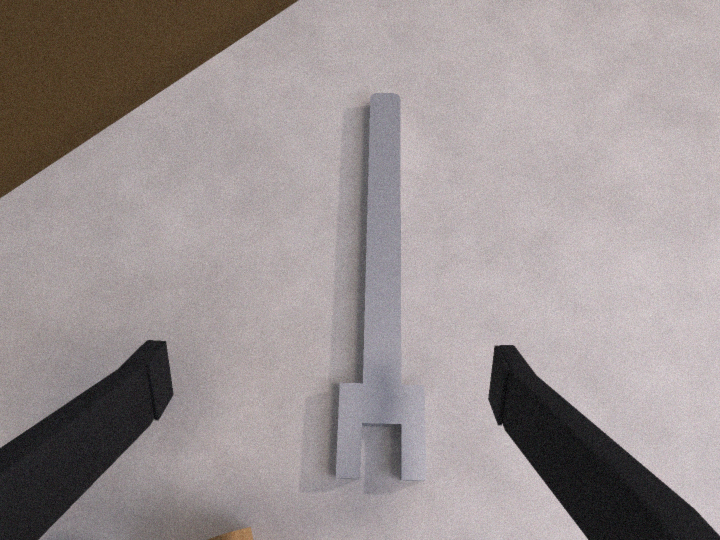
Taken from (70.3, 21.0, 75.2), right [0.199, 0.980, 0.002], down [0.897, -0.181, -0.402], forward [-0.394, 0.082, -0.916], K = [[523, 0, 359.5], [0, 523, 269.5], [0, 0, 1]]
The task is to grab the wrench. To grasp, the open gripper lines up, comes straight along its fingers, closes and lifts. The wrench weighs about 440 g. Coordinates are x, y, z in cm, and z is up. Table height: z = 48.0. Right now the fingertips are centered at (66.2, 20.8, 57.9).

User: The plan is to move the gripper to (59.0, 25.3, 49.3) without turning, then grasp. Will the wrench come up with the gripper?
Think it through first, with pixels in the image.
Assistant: Open fingertips: (297, 259) and (493, 261)
Their height above the table: 1.3 cm
Way in: clear.
The fingers overlap it by 0.8 cm from their tips.
Width at the pads: 1.9 cm
Once gripped, the pads press on it head-on.
Weight: about 440 g
Center of mass: (382, 276)
The pads can hold that.
Answer: Yes.
